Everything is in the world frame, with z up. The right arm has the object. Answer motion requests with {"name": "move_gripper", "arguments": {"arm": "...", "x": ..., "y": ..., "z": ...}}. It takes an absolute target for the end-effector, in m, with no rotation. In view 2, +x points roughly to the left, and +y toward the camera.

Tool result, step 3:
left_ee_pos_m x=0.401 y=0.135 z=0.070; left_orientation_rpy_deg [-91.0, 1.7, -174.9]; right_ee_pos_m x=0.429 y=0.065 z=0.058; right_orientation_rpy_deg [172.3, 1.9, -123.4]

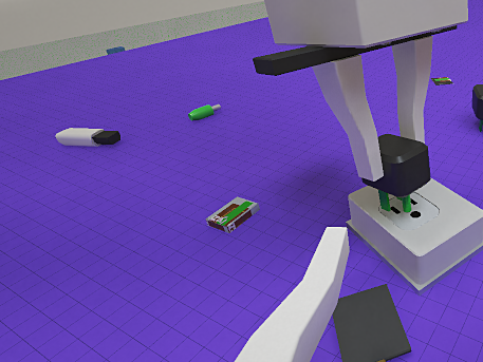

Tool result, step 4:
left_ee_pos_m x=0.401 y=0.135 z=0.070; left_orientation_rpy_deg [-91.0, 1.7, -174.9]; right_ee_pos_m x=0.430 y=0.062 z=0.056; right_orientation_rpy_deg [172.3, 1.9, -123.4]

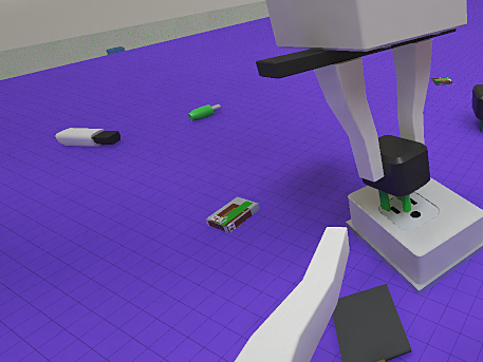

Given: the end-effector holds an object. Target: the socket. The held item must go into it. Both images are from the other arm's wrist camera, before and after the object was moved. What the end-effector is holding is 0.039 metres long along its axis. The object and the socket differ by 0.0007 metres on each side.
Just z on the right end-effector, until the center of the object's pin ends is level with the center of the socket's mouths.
{"name": "move_gripper", "arguments": {"arm": "right", "x": 0.430, "y": 0.062, "z": 0.055}}
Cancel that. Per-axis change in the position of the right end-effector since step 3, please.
x=0.001 y=-0.003 z=-0.002
